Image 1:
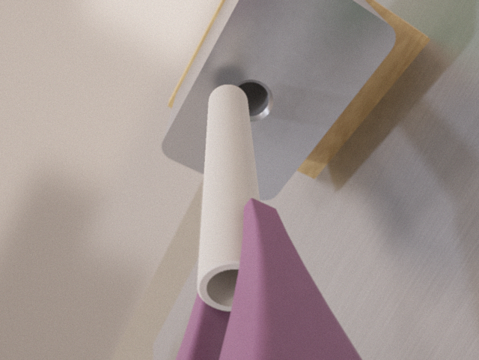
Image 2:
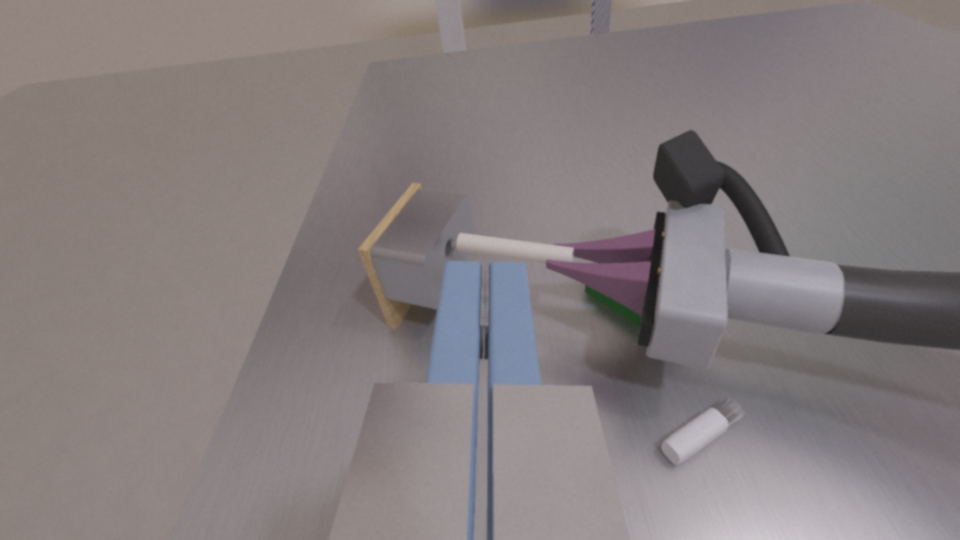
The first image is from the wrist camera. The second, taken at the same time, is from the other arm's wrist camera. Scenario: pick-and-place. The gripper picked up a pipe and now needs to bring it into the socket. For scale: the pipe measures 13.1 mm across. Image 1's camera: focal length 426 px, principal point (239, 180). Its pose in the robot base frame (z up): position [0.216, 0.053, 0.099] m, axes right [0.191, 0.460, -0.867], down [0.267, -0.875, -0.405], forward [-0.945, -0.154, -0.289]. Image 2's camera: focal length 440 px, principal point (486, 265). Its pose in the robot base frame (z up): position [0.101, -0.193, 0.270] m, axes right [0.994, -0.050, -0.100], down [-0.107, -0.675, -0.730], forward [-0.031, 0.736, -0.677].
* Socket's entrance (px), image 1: (250, 101)
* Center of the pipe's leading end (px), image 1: (228, 103)
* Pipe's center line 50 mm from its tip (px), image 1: (230, 189)
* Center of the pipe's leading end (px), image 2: (459, 242)
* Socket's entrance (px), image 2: (449, 248)
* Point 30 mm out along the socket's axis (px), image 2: (487, 254)
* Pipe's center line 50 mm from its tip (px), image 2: (527, 251)
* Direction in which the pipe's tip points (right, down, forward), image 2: [-0.95, -0.14, 0.27]
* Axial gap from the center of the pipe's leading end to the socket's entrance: 9.6 mm
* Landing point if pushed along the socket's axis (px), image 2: (447, 240)
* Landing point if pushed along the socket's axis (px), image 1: (228, 91)
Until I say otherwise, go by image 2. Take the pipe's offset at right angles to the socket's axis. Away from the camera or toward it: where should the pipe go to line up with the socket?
Away from it
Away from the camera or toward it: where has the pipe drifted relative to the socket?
Toward it
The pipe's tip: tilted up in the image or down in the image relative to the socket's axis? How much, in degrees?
Down, 1°
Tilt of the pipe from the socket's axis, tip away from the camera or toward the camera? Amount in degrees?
Toward, 2°
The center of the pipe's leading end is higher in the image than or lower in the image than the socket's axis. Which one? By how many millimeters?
Higher, 5.9 mm
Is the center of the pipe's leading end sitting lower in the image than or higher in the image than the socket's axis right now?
Higher
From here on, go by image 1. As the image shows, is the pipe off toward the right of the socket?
No
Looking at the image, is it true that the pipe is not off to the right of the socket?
Yes
